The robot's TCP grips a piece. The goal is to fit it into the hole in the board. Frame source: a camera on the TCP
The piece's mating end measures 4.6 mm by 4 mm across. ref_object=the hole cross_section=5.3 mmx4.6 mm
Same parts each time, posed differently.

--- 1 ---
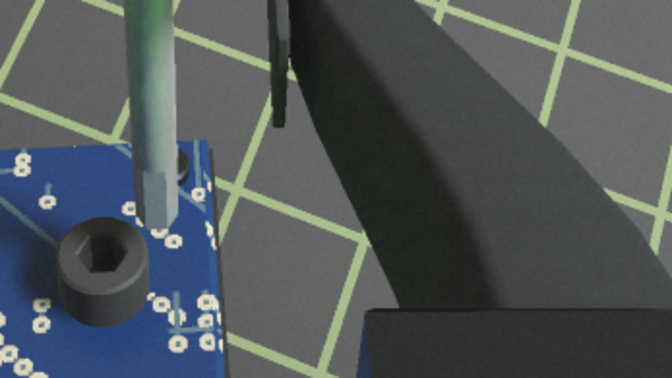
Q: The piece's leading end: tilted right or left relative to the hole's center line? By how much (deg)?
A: 0.0°
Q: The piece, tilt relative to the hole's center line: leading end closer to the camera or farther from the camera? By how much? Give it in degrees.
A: 0.0°
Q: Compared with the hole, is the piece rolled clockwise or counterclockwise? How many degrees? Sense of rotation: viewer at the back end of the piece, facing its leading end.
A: Clockwise, 1.6°
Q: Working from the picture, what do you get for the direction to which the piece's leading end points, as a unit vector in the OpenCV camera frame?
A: [-0.01, 0.78, 0.62]

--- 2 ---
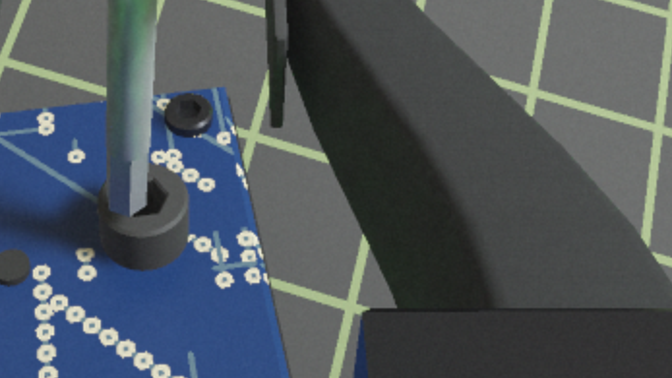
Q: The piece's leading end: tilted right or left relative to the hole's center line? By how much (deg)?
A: Left, 3.3°
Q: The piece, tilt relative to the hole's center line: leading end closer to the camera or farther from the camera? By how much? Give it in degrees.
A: Farther, 2.6°
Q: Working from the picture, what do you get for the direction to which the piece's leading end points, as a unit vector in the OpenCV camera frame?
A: [-0.07, 0.75, 0.65]

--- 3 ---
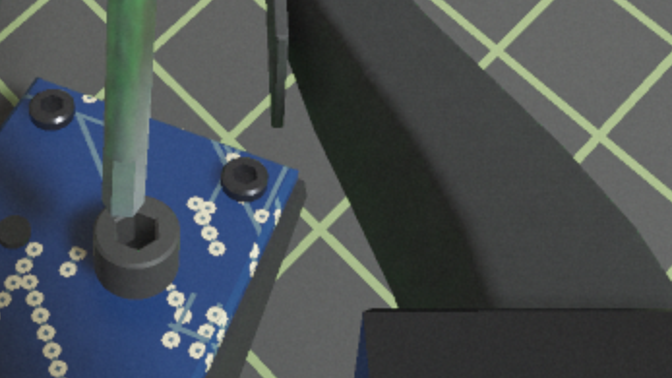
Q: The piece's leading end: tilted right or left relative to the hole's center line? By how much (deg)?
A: Left, 2.1°
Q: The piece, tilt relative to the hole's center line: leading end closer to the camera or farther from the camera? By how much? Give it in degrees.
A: Farther, 1.3°
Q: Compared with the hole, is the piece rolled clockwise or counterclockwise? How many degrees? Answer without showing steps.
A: Counterclockwise, 23.0°
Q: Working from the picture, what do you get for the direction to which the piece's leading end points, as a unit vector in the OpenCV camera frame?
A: [-0.08, 0.76, 0.65]

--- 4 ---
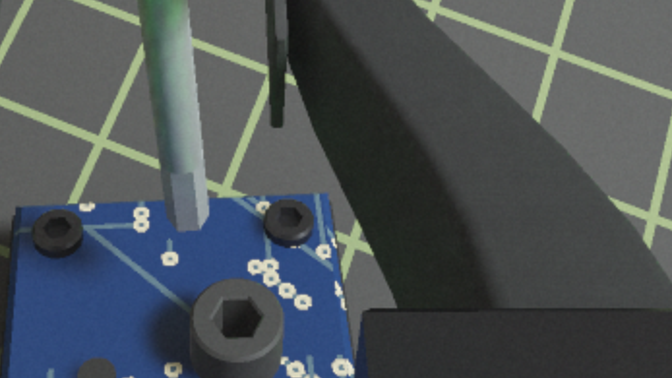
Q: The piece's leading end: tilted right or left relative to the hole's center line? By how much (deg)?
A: Right, 3.7°
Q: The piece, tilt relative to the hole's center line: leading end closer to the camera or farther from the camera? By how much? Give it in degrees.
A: Closer, 0.3°
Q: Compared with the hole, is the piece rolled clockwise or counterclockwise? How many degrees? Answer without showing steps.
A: Clockwise, 0.1°
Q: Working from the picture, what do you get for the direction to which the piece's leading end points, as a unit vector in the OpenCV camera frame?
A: [0.05, 0.78, 0.62]

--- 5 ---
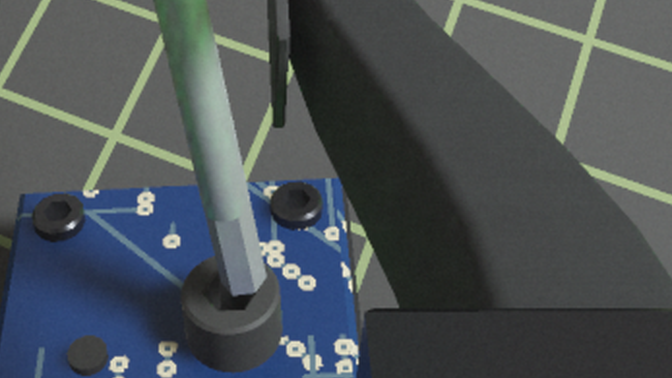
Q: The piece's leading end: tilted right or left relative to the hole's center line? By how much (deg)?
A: Right, 5.9°
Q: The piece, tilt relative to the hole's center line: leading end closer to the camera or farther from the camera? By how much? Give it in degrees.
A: Closer, 7.5°
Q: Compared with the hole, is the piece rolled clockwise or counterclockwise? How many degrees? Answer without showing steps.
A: 0.0°
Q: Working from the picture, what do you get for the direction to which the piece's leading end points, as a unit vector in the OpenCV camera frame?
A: [0.18, 0.88, 0.44]

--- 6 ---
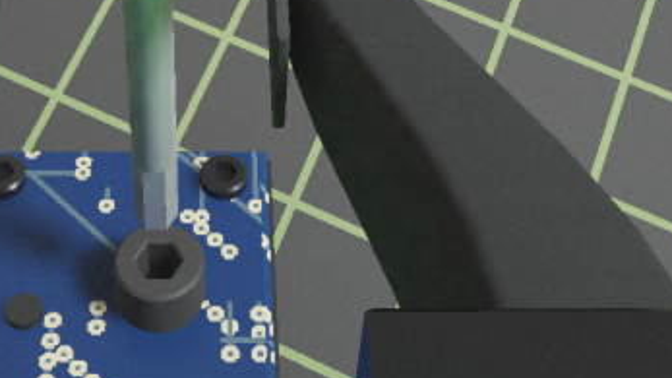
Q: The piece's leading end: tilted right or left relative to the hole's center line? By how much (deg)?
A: 0.0°
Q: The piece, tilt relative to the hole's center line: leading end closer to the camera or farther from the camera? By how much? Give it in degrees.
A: 0.0°
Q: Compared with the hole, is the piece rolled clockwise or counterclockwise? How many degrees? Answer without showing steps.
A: 0.0°
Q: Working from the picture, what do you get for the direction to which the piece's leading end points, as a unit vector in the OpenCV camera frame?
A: [-0.01, 0.78, 0.62]

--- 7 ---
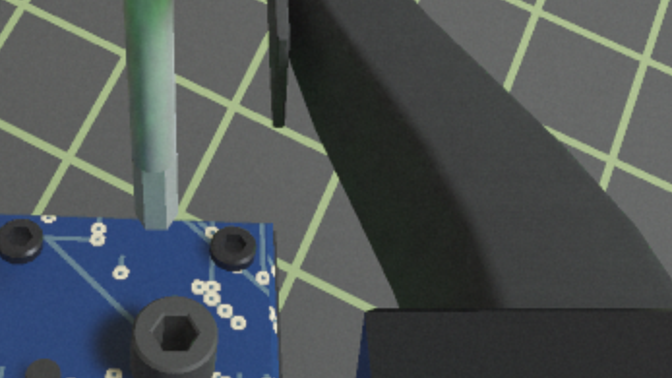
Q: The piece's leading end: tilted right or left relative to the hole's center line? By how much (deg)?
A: Right, 3.3°
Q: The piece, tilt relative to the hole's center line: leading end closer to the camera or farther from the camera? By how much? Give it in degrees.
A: Farther, 0.5°
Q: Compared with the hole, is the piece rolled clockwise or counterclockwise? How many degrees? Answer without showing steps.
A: 0.0°
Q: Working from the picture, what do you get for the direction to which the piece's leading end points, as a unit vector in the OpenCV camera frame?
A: [-0.01, 0.78, 0.62]

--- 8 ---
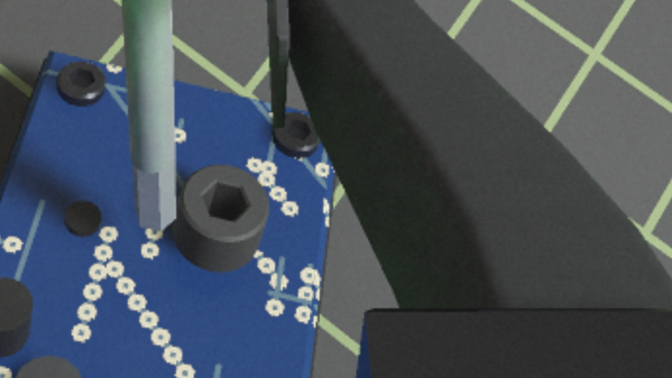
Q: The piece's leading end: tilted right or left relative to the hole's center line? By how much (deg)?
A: Right, 9.2°
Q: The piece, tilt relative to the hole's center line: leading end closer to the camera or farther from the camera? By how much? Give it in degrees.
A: Closer, 1.3°
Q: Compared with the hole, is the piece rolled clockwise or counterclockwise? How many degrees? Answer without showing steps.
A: Clockwise, 3.8°
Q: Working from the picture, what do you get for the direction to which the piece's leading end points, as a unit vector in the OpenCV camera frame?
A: [-0.01, 0.78, 0.62]
